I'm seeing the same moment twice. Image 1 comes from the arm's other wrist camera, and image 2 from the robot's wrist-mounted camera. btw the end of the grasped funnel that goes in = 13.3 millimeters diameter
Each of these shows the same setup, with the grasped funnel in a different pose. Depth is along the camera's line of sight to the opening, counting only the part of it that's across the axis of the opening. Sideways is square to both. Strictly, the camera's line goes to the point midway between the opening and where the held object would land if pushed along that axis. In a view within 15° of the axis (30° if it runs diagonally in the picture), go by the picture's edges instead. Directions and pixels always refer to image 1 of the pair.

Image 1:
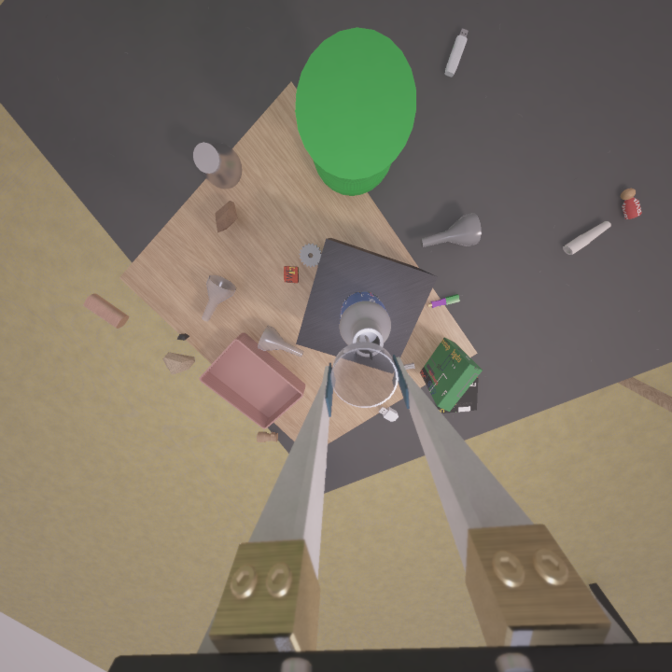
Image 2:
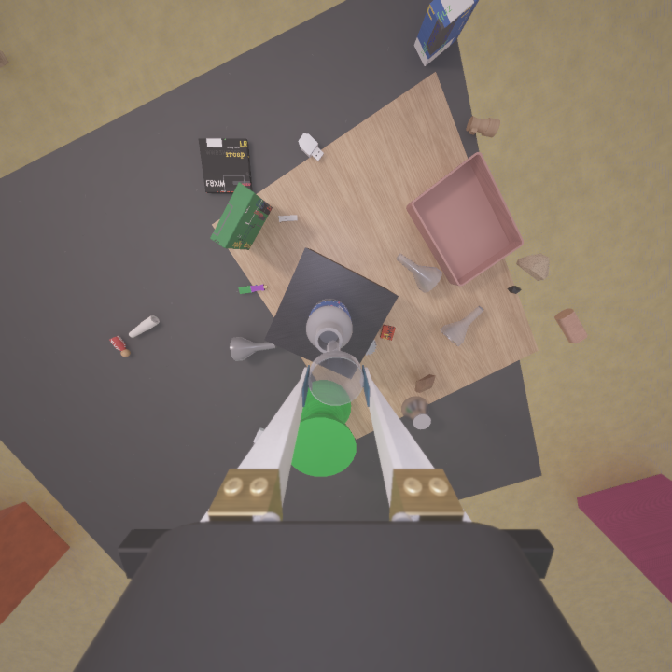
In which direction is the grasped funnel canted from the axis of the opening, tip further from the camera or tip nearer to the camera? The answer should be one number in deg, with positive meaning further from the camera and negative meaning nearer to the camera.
+3
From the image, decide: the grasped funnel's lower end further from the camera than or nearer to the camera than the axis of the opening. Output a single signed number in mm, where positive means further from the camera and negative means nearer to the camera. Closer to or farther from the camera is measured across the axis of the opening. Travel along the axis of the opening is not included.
-3.8
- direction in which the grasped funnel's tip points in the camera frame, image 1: [0.09, -0.32, 0.94]

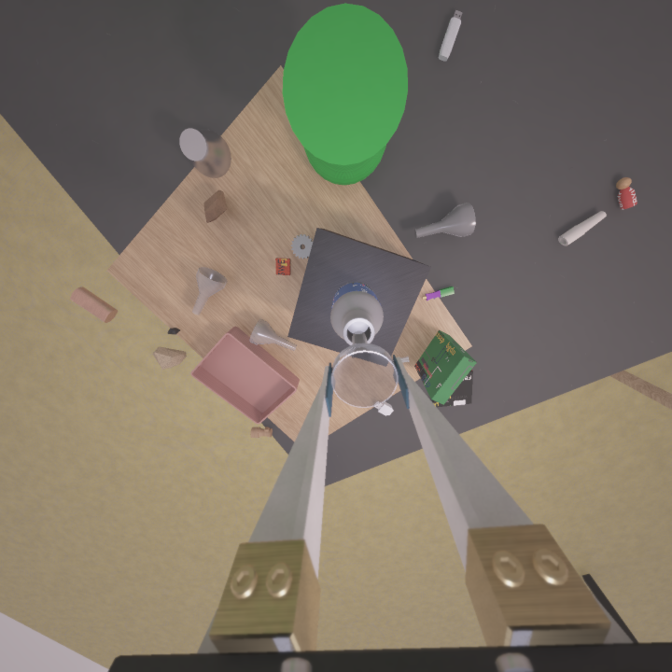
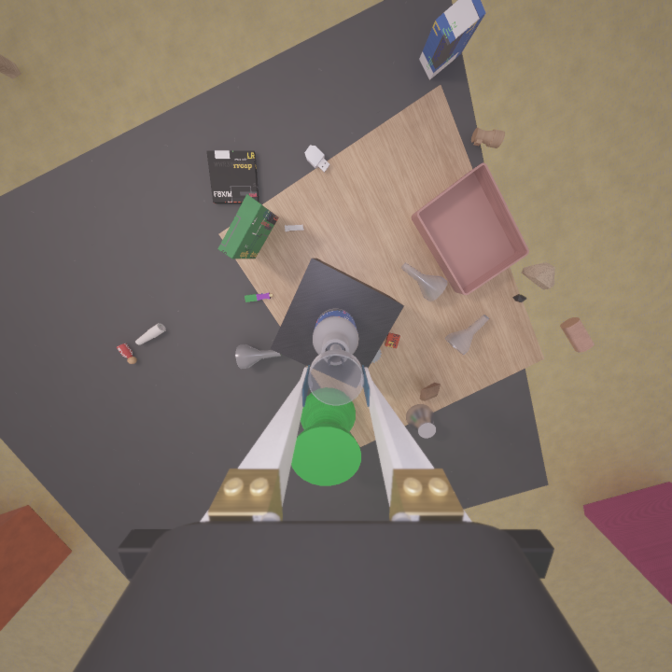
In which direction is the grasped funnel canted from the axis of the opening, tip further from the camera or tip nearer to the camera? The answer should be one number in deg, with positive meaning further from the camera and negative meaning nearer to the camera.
0
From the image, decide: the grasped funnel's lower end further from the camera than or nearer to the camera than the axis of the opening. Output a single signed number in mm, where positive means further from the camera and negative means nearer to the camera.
+3.2
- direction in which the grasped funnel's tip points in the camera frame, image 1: [0.03, -0.38, 0.92]

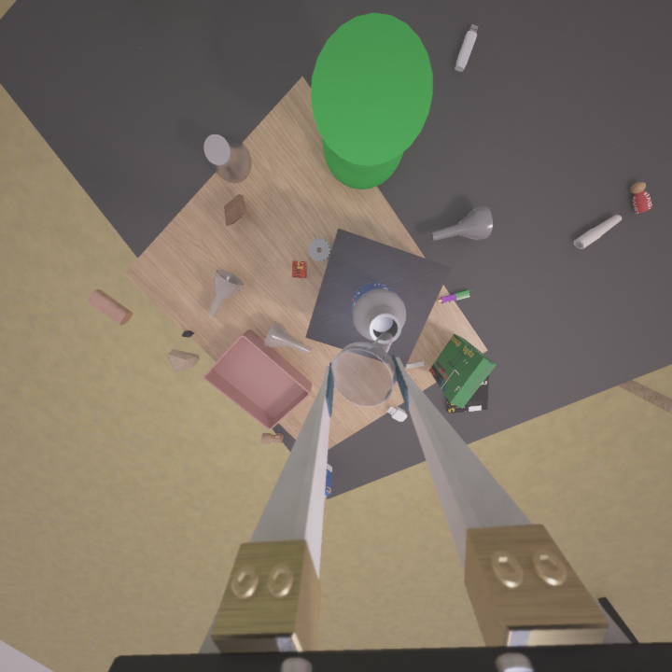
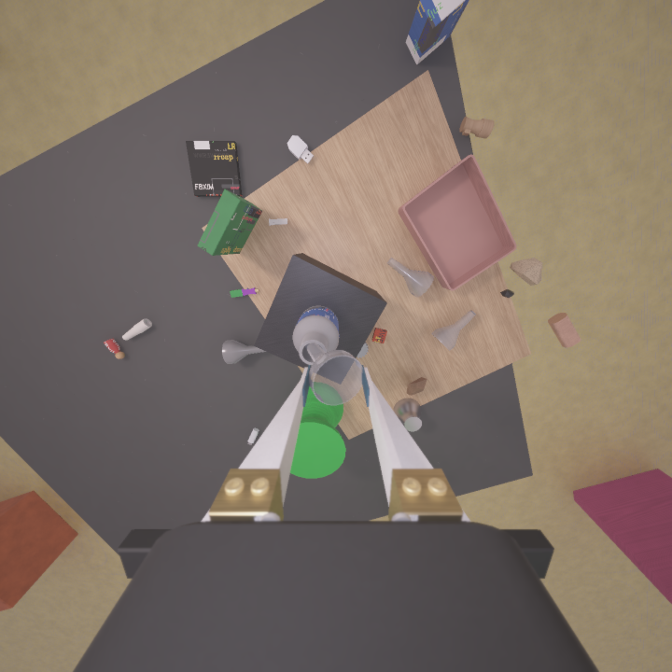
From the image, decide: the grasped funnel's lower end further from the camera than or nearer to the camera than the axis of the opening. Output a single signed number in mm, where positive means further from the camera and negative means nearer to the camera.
+6.0
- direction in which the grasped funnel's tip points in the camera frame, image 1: [0.39, -0.36, 0.85]

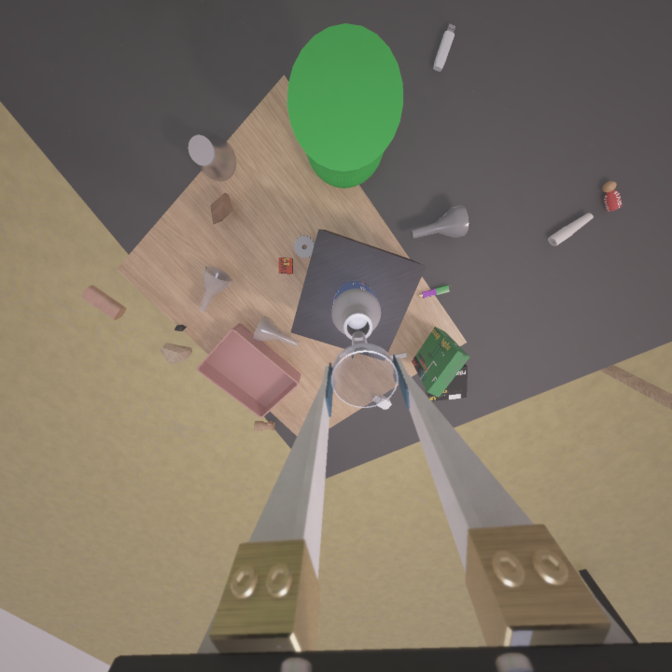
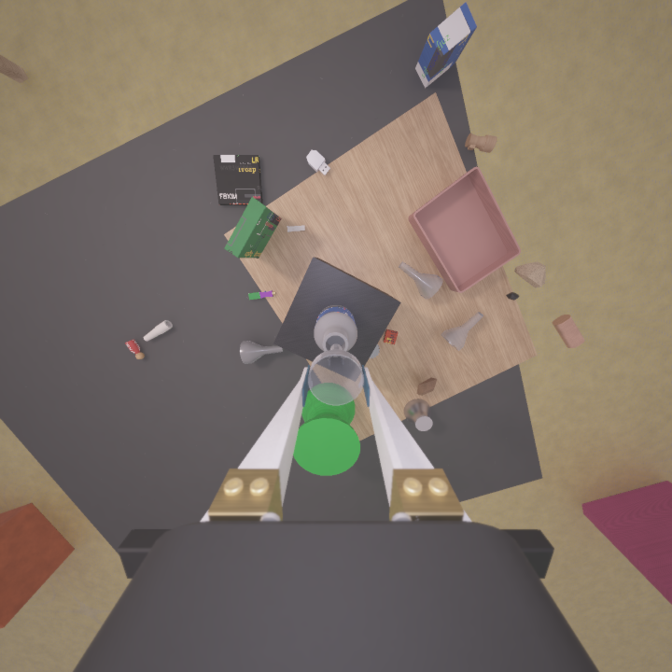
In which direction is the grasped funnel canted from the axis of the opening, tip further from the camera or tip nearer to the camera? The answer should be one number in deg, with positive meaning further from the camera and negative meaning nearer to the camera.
0
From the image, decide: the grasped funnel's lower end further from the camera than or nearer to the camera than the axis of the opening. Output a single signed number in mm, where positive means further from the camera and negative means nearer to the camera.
+1.5
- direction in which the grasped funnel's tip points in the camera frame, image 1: [0.03, -0.38, 0.92]

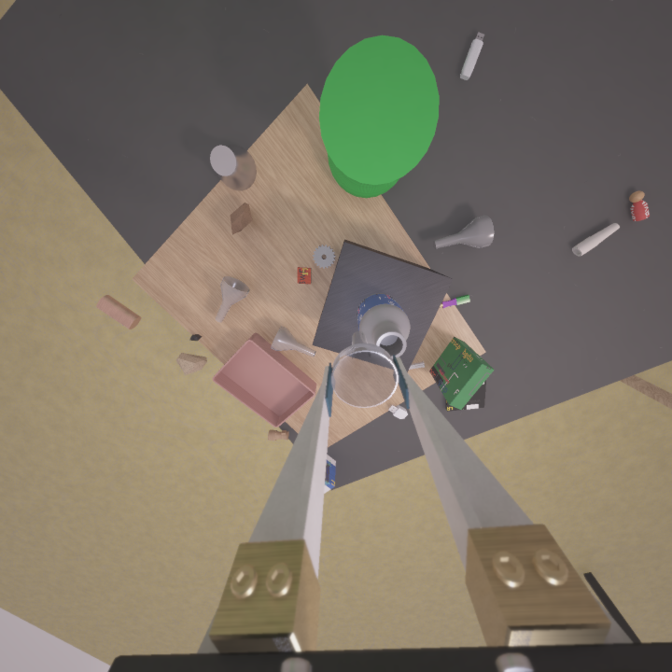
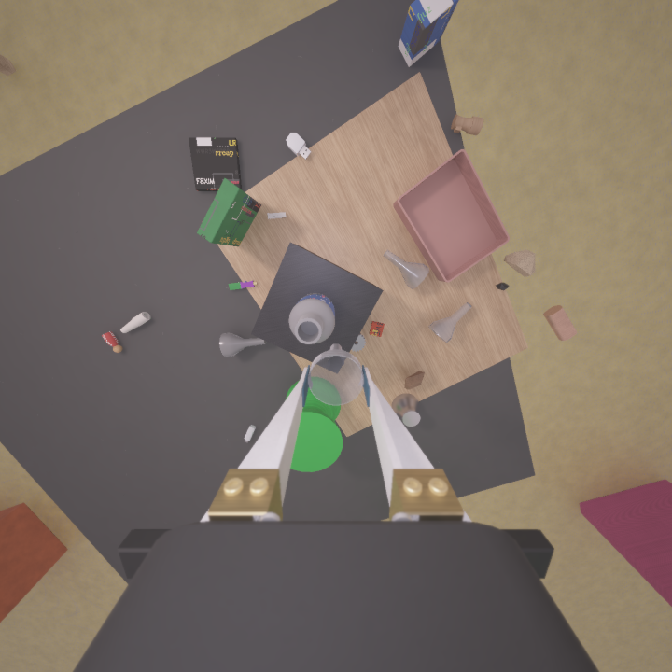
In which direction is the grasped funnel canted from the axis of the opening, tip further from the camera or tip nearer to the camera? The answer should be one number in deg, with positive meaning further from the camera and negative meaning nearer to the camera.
0
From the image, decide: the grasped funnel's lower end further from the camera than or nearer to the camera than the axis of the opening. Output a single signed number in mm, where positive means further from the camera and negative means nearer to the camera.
-18.4
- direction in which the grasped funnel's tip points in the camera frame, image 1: [0.03, -0.38, 0.93]
